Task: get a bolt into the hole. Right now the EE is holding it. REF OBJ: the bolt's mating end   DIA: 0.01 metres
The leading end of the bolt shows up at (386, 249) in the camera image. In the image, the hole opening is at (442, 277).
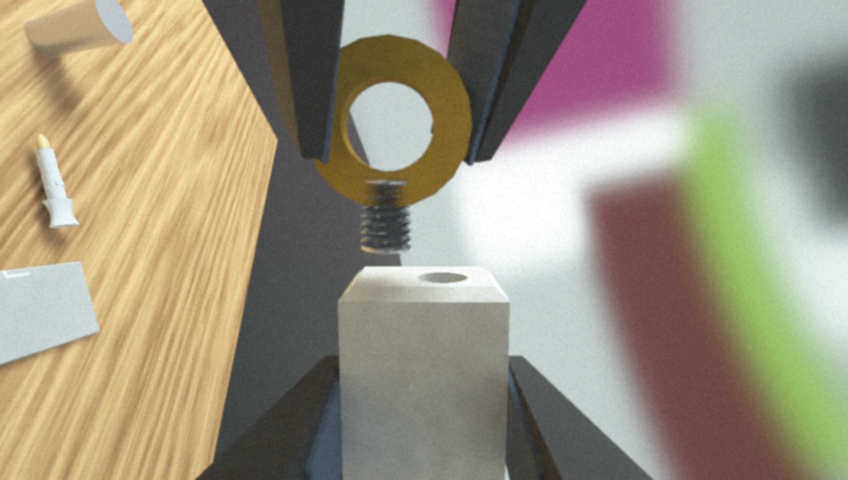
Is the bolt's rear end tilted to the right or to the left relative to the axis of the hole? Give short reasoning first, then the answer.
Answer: Tip at (386, 249)
30 mm back along its center line: (389, 87)
If it were straight, that would be at (384, 87)
The difference has a component of 4.9 px to the right
At about 5.5 px/mm, that's 4.9 / 5.5 = 0.9 mm
Its rear end leans asin(0.9 / 30) = 2° that way, so its tip points to the left
Final answer: right
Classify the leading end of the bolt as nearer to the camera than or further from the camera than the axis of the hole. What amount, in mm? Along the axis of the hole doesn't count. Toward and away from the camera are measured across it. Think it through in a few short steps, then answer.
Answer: Tip at (386, 249), hole at (442, 277)
Gap along the axis ≈ 6.4 mm
Pushed straight in, it lands at (386, 282)
Its miss has a component of 4.9 px nearer to the camera
Scale that way ≈ 1.15 px/mm
Offset = 4.9 / 1.15 = 4.3 mm
Final answer: 4.3 mm nearer
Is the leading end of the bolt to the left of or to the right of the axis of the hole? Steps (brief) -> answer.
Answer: Tip at (386, 249), hole at (442, 277)
Gap along the axis ≈ 6.4 mm
Pushed straight in, it lands at (386, 282)
Its miss has a component of 55.7 px to the left
Scale that way ≈ 5.02 px/mm
Offset = 55.7 / 5.02 = 11.1 mm
Final answer: left
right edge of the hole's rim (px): (467, 277)
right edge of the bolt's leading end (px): (411, 250)
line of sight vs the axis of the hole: 77°
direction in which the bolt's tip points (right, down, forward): [-0.03, 0.99, 0.14]
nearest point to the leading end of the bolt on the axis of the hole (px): (442, 246)
